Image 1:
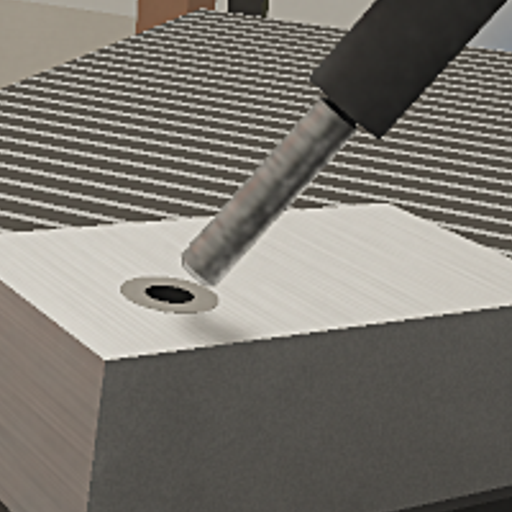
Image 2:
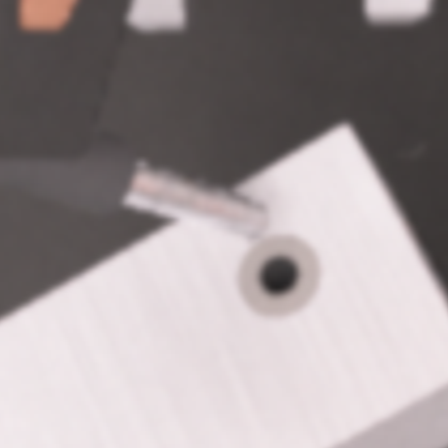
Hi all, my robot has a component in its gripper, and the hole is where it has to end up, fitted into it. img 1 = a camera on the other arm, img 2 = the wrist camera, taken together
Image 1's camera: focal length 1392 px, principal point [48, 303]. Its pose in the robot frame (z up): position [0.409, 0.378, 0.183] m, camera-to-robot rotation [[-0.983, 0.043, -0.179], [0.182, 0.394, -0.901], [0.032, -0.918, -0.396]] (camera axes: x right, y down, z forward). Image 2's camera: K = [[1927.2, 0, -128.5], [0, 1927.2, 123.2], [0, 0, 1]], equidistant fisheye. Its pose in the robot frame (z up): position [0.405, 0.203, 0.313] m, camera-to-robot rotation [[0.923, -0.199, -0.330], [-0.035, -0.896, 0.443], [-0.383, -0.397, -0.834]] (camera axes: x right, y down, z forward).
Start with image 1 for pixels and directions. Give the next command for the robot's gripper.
Tilt the component's rear end 33.0° left and 5.5° closer to the camera, pivoting on its leading end. Move the component 1.9 mm left and 4.2 mm farther from the camera. Then slide it straight in.
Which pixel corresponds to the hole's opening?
[169, 294]
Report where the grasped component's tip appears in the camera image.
[194, 275]
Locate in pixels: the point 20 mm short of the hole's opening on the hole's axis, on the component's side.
[201, 66]
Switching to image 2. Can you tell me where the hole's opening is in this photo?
[279, 275]
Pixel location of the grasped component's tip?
[259, 221]
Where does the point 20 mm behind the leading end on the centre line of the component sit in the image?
[95, 170]
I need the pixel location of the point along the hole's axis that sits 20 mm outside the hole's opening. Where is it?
[220, 210]
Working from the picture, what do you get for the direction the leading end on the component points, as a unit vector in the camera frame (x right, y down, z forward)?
[0.86, 0.27, 0.43]
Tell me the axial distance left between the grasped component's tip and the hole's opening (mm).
3.6 mm
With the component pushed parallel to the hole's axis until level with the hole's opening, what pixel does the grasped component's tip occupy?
[269, 233]
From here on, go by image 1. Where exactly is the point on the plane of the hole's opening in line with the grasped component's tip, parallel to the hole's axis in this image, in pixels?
[188, 315]
